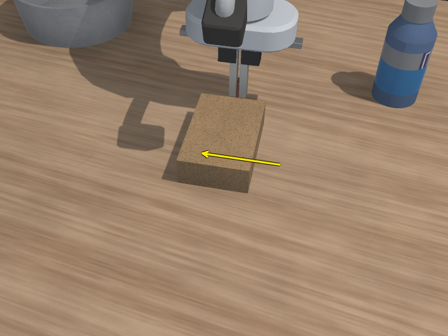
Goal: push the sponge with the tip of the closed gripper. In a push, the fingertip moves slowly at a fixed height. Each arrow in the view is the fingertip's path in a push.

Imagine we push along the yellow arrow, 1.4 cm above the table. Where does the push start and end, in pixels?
From [279, 164] to [202, 153]

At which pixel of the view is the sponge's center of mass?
[223, 140]

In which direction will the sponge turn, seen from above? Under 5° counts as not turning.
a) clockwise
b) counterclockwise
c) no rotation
a
